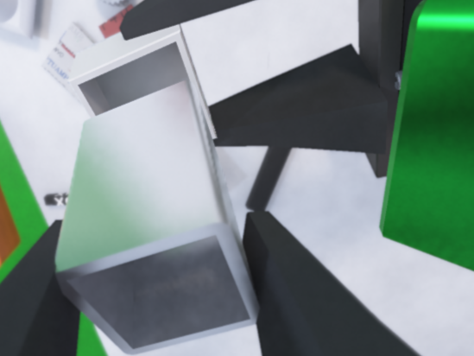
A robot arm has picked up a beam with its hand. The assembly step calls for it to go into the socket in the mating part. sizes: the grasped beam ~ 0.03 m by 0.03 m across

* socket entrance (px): (147, 111)
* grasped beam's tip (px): (157, 151)
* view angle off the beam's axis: 32°
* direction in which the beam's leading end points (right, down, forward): [-0.07, -0.72, 0.69]
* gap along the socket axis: 21 mm
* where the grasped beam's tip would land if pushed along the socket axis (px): (154, 115)
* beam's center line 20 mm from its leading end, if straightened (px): (160, 197)
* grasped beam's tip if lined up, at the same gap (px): (149, 147)
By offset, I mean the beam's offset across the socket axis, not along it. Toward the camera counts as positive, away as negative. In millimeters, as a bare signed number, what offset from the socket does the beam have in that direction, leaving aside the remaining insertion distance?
-1
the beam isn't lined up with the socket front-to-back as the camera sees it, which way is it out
back, away from the camera
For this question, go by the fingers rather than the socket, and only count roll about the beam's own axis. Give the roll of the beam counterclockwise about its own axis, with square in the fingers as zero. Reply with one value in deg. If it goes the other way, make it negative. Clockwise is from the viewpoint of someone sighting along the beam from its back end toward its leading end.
20
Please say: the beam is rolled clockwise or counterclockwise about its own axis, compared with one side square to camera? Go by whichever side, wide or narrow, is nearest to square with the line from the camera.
counterclockwise
